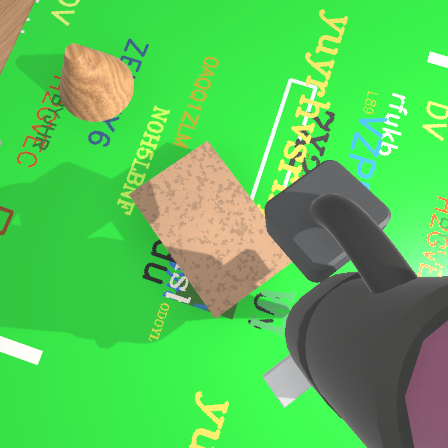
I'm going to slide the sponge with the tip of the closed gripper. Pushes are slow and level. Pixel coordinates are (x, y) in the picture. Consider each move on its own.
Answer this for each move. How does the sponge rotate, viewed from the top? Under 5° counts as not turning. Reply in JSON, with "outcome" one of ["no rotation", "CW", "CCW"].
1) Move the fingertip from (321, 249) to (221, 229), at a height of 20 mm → {"outcome": "CW"}
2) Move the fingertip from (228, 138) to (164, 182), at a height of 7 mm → {"outcome": "CCW"}
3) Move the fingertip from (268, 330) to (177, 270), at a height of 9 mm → {"outcome": "CW"}
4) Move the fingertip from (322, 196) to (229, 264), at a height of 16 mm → {"outcome": "CW"}
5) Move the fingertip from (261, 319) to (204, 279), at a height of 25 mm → {"outcome": "CW"}
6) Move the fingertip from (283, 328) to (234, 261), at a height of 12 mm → {"outcome": "no rotation"}
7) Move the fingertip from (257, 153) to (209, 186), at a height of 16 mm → {"outcome": "CCW"}
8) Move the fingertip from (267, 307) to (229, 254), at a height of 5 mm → {"outcome": "no rotation"}
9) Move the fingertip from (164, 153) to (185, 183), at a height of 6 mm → {"outcome": "no rotation"}
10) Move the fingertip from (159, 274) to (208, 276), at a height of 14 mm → {"outcome": "CCW"}
